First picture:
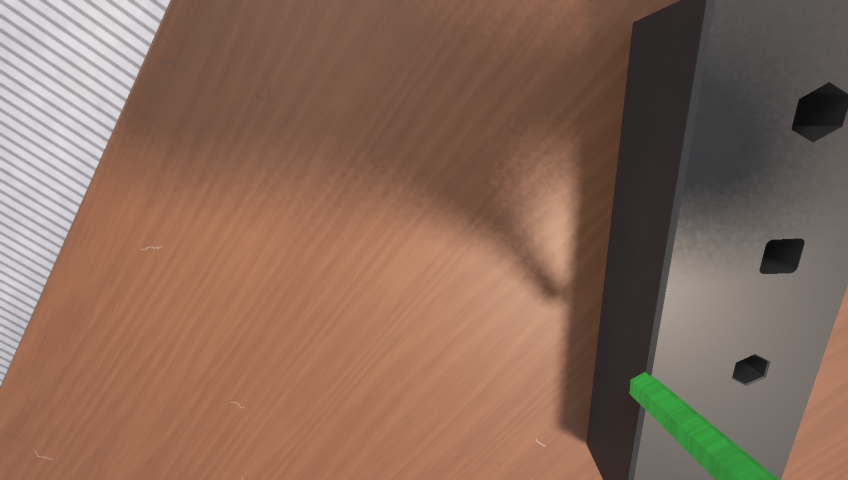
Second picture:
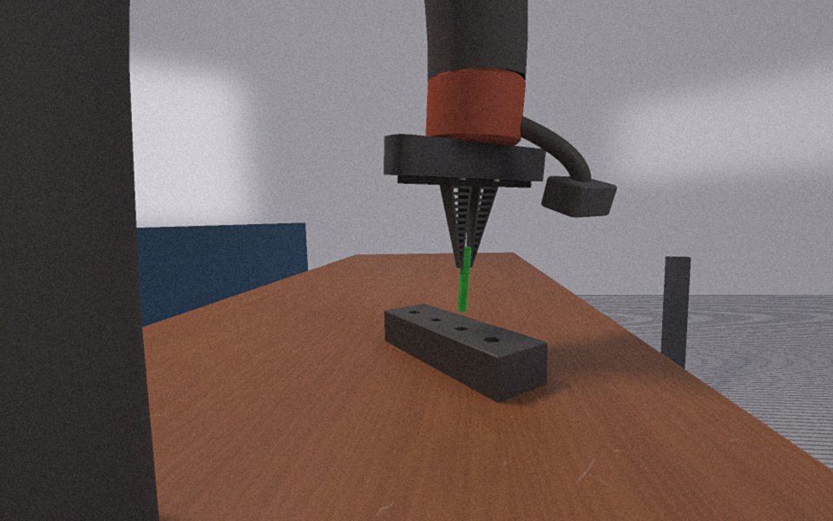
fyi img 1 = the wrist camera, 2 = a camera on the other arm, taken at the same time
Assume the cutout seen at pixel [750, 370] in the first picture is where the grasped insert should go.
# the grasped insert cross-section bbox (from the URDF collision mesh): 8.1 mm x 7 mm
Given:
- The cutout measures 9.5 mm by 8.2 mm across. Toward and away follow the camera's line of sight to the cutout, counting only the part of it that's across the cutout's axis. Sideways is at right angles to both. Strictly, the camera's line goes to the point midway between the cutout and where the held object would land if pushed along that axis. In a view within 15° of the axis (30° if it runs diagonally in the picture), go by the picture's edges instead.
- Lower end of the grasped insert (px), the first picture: (643, 386)
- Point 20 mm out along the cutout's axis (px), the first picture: (827, 430)
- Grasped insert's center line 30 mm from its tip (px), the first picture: (741, 475)
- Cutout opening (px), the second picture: (436, 319)
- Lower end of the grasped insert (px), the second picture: (462, 310)
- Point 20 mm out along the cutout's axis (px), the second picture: (435, 296)
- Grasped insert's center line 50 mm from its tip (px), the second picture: (465, 255)
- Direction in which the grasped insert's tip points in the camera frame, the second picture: [-0.03, 0.96, 0.27]
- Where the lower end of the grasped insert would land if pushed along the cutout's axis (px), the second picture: (462, 313)
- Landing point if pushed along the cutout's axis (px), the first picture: (637, 379)

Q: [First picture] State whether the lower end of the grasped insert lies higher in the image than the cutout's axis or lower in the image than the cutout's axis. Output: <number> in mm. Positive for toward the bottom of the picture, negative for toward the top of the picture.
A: 22.5

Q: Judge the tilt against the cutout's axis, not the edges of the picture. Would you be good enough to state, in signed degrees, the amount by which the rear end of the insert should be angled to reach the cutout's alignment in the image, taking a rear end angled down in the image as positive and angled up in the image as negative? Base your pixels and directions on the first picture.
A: +8°

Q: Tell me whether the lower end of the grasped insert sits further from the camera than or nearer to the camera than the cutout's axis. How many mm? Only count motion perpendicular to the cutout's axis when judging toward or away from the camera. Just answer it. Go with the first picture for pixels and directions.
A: Nearer, 19.0 mm

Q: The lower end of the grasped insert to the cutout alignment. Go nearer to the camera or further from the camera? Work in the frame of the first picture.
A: Further

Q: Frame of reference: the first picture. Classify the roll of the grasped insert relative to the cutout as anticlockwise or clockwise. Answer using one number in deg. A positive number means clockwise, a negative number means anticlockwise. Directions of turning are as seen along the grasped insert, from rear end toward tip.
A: 2

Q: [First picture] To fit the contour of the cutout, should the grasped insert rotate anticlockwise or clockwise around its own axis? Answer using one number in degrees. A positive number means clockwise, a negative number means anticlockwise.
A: -2
